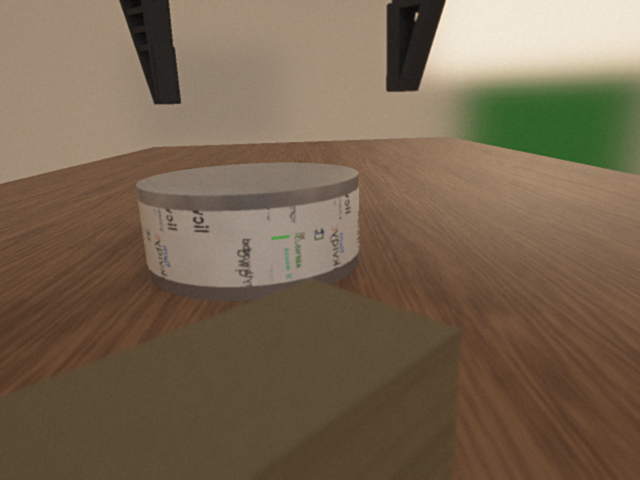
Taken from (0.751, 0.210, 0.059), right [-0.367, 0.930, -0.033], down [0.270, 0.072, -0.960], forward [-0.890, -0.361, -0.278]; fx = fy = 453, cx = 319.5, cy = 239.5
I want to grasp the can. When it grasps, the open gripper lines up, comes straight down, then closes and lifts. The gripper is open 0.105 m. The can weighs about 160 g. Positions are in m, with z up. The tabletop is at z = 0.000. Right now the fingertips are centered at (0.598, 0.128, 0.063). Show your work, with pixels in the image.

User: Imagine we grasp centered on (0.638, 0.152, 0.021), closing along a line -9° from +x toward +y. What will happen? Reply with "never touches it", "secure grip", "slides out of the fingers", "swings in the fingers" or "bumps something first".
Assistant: Open fingertips: (128, 316) and (360, 209)
Their height above the table: 0.021 m
Way in: a finger hits the can at (350, 173).
Answer: bumps something first
